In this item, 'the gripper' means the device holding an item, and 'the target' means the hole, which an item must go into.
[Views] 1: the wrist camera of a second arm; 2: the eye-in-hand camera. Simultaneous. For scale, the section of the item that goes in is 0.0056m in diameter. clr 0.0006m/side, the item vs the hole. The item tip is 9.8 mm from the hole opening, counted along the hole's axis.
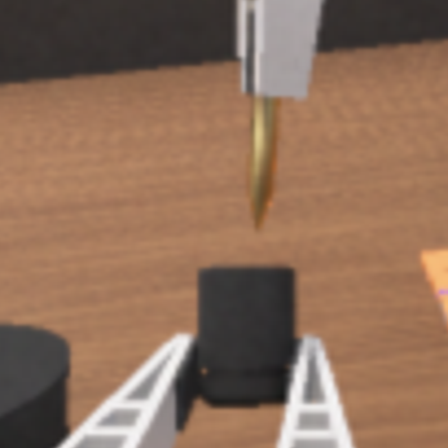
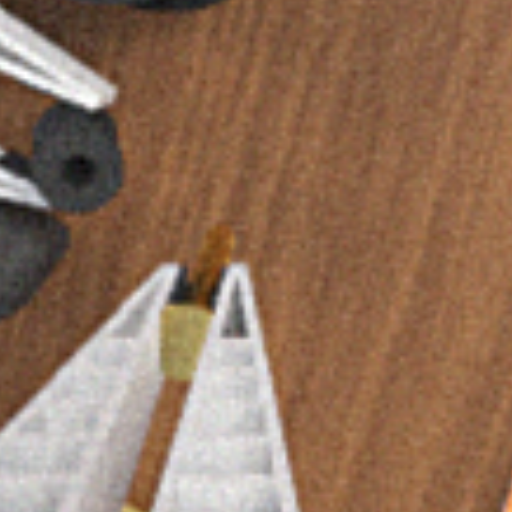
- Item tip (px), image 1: [258, 231]
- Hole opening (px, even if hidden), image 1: [246, 268]
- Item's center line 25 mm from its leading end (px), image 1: [266, 108]
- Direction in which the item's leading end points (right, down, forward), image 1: [-0.08, 0.99, 0.12]
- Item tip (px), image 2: [225, 223]
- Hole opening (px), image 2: [78, 171]
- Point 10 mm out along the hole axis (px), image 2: [79, 189]
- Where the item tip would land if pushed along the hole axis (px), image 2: [217, 205]
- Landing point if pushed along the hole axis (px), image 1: [258, 279]

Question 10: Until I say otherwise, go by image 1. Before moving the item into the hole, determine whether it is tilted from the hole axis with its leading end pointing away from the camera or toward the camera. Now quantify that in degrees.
Away, 14 deg

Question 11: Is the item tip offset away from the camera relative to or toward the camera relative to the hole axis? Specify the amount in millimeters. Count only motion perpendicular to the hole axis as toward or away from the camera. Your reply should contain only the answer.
Away, 28 mm

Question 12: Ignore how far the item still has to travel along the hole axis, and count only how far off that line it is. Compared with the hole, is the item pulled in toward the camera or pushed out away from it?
Pushed out

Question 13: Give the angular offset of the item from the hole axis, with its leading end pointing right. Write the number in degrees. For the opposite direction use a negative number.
-4

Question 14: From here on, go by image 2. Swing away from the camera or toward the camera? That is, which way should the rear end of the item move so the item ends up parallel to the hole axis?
Away

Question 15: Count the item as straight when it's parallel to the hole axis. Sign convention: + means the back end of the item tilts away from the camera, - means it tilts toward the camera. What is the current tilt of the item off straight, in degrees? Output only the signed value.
-3
